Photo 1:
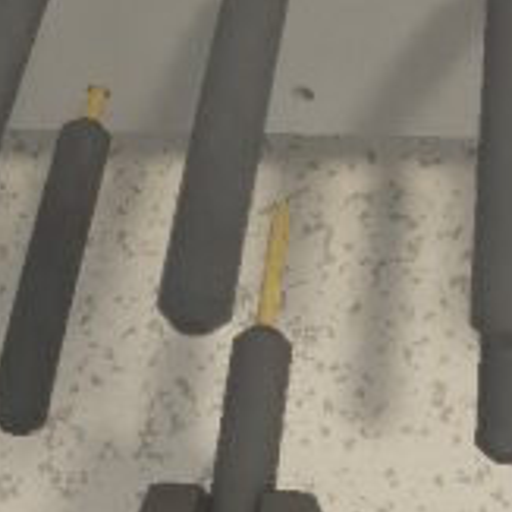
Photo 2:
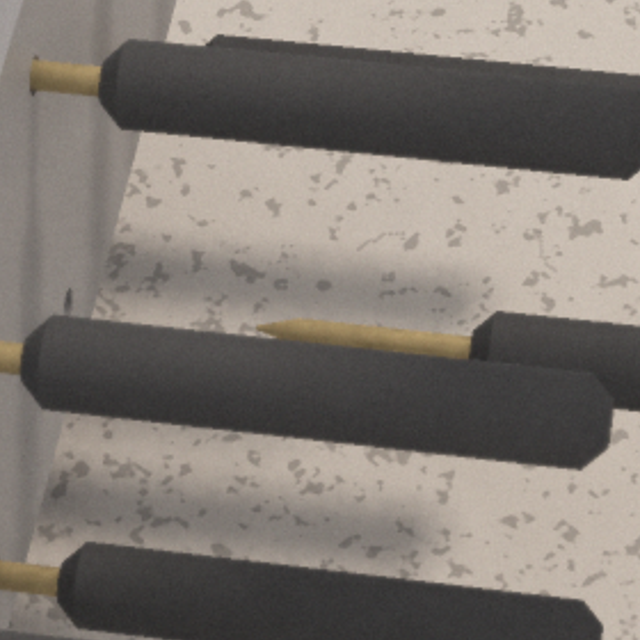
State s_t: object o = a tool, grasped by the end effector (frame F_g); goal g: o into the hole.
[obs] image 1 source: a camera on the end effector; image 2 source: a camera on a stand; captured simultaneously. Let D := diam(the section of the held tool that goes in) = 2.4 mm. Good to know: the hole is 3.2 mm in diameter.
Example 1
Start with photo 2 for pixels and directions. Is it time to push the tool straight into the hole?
Yes. It's lined up and straight, so guide it straight in.
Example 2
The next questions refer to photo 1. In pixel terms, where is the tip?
x=284, y=198
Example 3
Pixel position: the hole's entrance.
x=301, y=94
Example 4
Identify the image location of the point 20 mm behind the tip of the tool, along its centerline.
x=262, y=345
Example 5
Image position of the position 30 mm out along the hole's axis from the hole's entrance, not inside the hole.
x=269, y=297
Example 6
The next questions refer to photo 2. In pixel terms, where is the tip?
x=255, y=327
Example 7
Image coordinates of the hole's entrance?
x=67, y=307
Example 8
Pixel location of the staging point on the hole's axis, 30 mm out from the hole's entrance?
x=418, y=345
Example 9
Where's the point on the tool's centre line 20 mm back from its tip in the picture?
x=492, y=353
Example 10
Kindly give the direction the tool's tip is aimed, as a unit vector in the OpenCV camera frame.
[-0.98, -0.12, 0.15]
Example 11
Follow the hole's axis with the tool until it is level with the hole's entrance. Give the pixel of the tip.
x=67, y=307
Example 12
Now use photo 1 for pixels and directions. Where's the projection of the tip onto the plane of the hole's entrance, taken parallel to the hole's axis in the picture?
x=300, y=93
